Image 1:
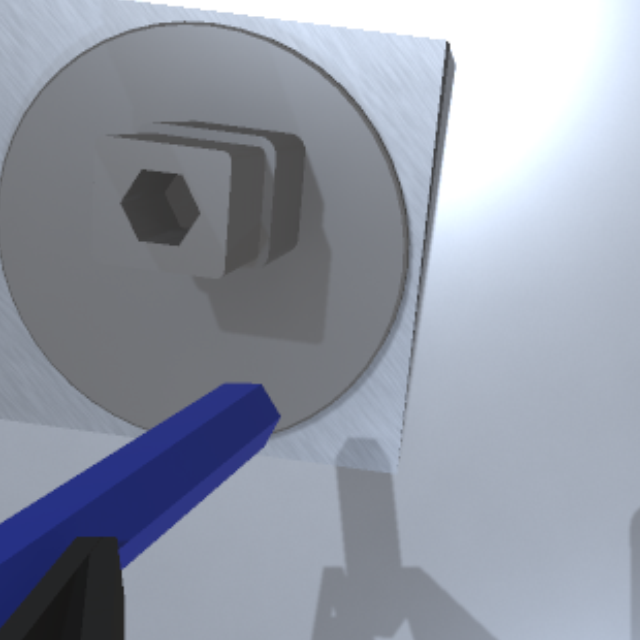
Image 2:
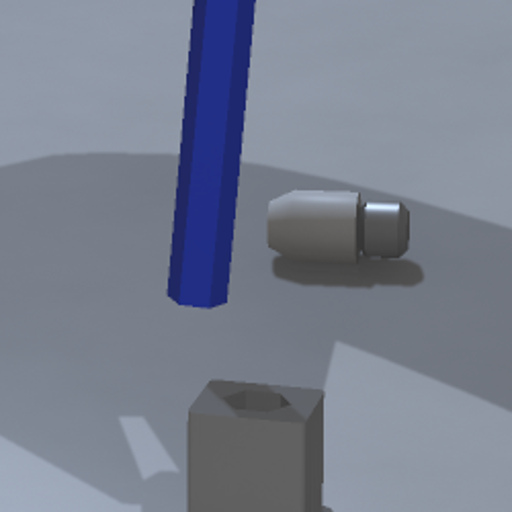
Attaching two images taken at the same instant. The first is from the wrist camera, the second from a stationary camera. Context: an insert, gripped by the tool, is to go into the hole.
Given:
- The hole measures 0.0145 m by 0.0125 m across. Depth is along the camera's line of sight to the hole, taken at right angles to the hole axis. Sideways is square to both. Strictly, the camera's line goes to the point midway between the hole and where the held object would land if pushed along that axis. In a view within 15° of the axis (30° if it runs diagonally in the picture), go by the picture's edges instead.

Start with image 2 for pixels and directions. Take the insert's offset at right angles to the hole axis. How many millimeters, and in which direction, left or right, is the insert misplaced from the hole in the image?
13 mm, left
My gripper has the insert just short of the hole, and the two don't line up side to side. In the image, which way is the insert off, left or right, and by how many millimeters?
Left, 13 mm
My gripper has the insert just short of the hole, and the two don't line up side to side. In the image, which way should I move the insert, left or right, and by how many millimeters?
Right, 13 mm
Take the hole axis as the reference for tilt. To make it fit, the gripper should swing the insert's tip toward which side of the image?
Right
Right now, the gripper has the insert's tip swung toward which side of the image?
Left
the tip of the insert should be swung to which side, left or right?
right
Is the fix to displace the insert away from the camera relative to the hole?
No
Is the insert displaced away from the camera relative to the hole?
Yes
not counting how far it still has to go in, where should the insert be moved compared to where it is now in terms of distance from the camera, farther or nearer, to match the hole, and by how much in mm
nearer, 36 mm
